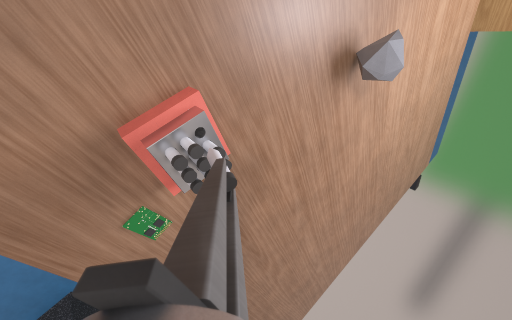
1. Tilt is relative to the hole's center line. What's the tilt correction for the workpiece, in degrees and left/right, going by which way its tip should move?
13° left

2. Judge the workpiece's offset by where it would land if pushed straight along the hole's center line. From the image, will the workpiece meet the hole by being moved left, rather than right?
No

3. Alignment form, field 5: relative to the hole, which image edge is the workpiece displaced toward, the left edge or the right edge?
Left edge

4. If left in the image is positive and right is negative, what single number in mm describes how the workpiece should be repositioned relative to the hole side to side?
-9.7 mm

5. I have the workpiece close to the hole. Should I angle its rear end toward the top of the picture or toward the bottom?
Top
